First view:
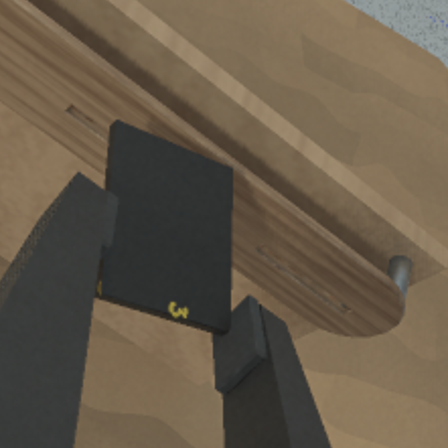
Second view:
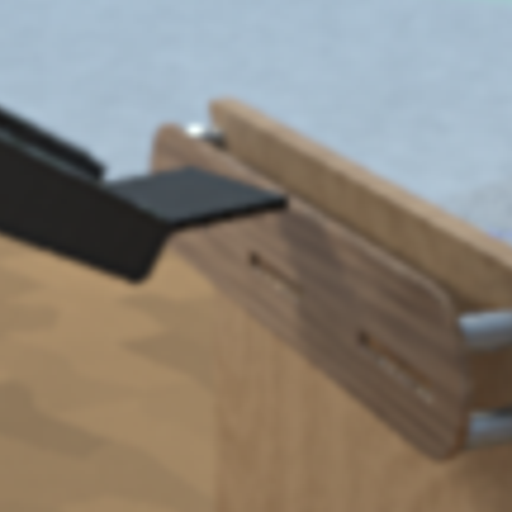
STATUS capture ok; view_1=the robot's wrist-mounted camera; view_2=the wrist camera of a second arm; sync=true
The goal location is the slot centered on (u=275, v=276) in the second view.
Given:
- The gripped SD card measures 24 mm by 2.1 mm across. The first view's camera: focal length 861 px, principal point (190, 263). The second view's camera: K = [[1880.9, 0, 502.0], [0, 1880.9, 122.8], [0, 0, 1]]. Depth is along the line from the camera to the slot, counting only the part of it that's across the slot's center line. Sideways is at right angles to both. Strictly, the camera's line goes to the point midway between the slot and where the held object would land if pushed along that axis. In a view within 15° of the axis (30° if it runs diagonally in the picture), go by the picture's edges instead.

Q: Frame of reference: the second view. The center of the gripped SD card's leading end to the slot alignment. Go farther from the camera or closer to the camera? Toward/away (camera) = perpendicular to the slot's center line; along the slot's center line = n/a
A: farther
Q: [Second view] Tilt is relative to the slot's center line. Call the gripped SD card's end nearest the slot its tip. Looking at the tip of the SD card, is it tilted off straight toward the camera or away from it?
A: Away
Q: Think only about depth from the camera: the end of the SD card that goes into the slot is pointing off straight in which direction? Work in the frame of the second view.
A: Away from the camera
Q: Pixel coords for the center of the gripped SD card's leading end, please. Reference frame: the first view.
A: (173, 146)
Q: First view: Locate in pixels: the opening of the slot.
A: (121, 147)
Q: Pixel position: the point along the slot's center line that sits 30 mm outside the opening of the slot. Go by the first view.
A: (58, 266)
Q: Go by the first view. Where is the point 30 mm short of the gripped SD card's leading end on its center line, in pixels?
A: (165, 304)
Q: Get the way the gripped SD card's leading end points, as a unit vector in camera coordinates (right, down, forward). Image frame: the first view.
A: [0.03, -0.89, 0.46]
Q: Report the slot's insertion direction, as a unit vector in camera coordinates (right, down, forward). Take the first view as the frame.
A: [0.31, -0.75, 0.58]
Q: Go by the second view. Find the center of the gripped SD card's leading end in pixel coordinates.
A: (239, 186)
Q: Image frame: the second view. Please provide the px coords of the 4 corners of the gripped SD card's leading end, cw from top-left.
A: (192, 165), (289, 196), (289, 209), (192, 178)
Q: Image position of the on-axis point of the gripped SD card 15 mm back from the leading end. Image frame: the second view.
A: (160, 202)
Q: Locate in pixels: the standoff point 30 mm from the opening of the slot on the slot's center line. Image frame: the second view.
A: (92, 299)
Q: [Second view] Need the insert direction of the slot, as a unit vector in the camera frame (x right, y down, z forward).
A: [0.89, -0.08, 0.45]
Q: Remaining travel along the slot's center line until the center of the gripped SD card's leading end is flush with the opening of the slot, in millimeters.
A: 7.5 mm
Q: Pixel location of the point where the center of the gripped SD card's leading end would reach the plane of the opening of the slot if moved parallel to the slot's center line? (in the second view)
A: (284, 182)
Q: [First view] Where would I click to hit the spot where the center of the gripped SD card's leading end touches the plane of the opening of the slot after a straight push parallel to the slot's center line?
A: (187, 118)
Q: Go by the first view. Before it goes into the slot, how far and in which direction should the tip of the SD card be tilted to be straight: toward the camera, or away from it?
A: 4° away from the camera
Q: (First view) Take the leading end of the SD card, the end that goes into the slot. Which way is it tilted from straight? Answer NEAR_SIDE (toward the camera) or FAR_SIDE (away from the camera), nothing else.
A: NEAR_SIDE
